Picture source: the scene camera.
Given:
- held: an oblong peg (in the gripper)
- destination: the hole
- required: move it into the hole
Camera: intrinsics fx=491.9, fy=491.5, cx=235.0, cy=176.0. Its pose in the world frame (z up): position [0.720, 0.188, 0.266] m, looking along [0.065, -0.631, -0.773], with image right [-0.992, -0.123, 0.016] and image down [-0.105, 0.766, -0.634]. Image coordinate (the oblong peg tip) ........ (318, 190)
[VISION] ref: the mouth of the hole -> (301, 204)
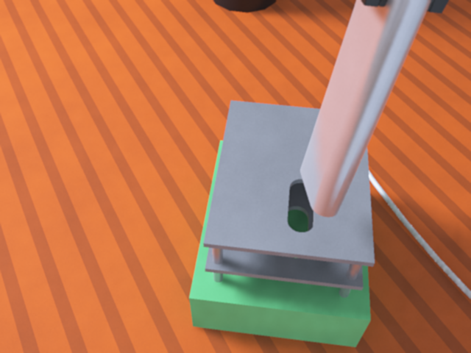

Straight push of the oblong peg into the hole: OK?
Not yet. Swing the oblong peg's upper end 6 deg to the left and 9 deg nearer to the camera, pivoting on its bottom. Twist it 13 deg clockwise, as seen from its upper end. Shift the oblong peg 5.9 mm to the left and 11.4 mm further from the camera. Then push it straight in.
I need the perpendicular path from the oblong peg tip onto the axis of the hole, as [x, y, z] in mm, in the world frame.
[4.2, -12.2, 0.0]
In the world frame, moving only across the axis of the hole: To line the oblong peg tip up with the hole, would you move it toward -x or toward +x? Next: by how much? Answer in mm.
4.2 mm +x
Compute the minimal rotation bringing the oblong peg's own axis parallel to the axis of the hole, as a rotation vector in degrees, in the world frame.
[-8, 7, 0]
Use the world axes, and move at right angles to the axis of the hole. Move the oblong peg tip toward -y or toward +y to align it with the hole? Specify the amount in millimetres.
12.2 mm -y
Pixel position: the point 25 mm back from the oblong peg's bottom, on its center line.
(335, 145)
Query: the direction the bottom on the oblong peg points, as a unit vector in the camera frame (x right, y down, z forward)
[-0.15, 0.72, 0.68]
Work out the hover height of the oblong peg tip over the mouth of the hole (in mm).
27.1
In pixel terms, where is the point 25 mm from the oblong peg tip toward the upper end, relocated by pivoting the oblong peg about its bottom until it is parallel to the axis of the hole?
(328, 150)
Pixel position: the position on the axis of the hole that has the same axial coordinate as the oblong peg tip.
(309, 167)
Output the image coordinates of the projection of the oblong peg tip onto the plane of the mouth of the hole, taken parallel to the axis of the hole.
(309, 226)
